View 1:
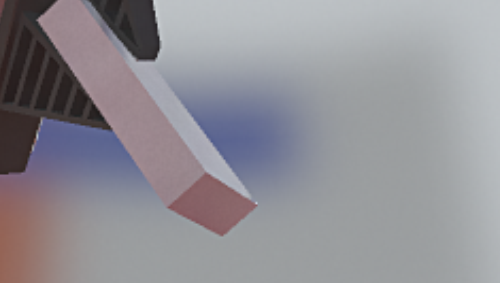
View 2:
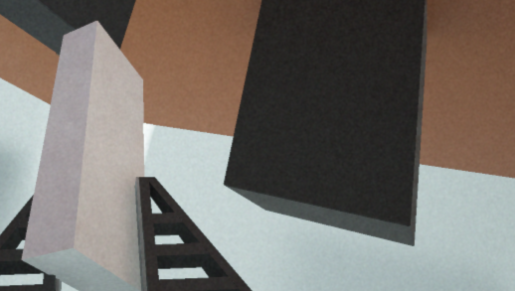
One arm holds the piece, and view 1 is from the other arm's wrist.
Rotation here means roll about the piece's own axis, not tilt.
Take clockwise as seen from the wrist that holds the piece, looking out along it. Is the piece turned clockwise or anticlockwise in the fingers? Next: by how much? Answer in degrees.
Anticlockwise, 31.5°
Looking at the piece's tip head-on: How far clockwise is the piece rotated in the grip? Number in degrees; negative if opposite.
31.5
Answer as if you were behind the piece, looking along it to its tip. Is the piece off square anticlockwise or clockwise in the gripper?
Anticlockwise
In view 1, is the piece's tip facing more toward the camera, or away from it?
Toward
